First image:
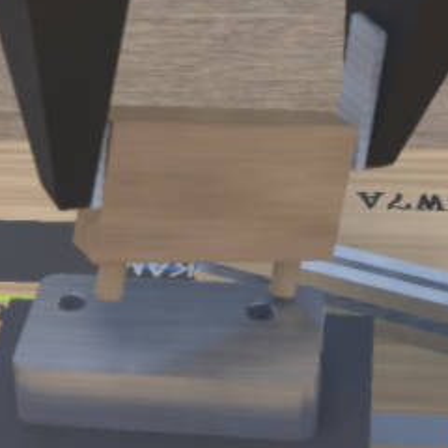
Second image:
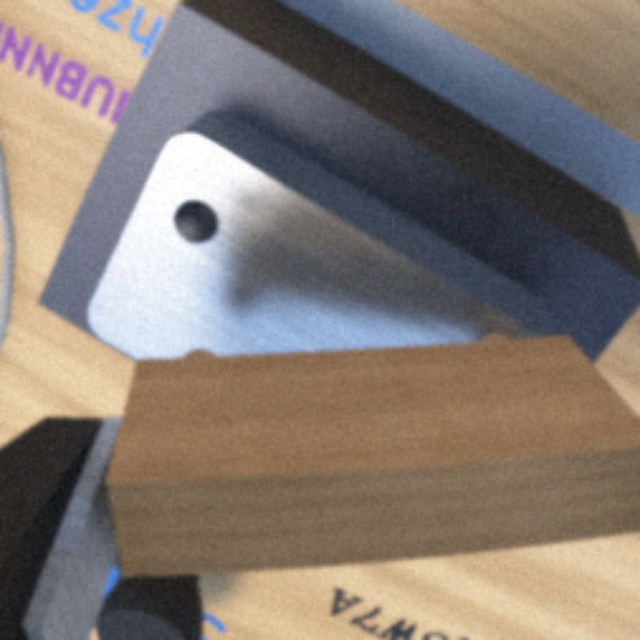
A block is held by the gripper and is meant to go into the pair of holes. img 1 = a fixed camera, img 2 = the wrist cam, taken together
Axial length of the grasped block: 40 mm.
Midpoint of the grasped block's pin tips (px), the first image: x=196, y=295
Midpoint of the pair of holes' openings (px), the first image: x=164, y=307
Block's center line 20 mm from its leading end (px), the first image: x=212, y=207
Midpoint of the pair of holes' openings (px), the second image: x=321, y=295
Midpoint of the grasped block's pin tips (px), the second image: x=349, y=358
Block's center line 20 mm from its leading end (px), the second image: x=368, y=425
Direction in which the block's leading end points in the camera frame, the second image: [-0.15, -0.28, 0.95]
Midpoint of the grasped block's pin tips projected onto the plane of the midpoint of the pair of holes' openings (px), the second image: x=354, y=339
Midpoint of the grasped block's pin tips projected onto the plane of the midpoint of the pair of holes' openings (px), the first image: x=197, y=317

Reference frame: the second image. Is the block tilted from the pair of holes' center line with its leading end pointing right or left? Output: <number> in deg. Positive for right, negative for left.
-11.5

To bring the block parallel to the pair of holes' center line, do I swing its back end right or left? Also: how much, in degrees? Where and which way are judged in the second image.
11.5 degrees left

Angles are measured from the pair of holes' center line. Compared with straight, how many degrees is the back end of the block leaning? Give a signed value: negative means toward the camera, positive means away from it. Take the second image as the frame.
-9.6°

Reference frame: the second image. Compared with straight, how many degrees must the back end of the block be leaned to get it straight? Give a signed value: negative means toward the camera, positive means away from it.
+9.6°

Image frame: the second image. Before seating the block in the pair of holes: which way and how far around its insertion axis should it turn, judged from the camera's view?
clockwise 30.4°

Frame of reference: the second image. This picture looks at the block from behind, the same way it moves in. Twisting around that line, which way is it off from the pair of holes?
Counterclockwise.

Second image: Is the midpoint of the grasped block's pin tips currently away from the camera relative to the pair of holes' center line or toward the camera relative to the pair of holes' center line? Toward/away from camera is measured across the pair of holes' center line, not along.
Away

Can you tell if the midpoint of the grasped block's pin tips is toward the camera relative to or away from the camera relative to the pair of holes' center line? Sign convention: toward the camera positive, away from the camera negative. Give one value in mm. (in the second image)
-5.3

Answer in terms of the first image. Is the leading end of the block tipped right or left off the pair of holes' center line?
Left
